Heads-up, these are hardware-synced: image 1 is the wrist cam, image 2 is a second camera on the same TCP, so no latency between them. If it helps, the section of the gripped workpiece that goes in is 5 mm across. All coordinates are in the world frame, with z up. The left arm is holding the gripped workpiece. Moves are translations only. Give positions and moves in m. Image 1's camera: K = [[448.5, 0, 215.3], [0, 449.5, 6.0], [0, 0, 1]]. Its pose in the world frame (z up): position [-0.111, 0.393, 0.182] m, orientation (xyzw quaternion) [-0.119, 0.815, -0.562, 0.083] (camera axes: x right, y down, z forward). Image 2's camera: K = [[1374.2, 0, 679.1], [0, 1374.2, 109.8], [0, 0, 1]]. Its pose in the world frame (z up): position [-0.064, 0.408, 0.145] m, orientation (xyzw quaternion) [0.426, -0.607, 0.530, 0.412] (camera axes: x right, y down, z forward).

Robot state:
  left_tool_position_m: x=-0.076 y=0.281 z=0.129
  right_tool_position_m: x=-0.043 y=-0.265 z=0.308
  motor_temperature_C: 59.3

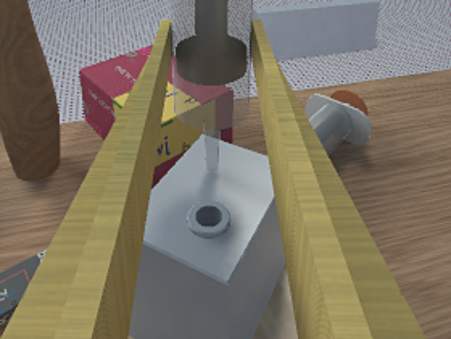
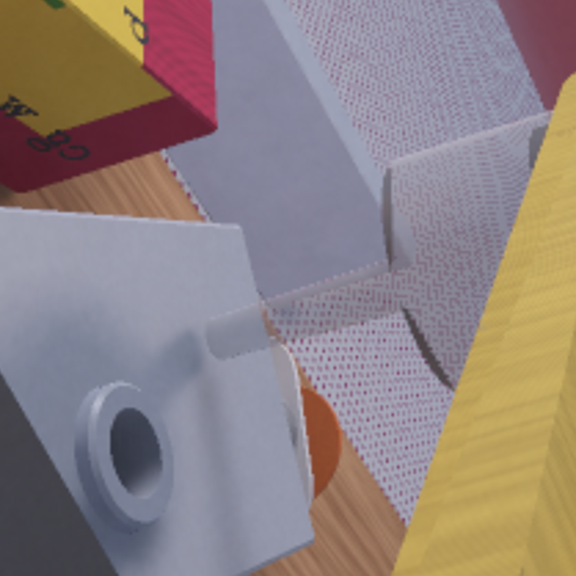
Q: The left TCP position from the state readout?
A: x=-0.076 y=0.281 z=0.129

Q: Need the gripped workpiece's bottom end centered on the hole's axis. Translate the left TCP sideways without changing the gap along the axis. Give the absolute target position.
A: x=-0.081 y=0.300 z=0.129

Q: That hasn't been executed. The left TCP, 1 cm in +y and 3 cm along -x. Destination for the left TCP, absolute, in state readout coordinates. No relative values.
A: x=-0.106 y=0.291 z=0.129
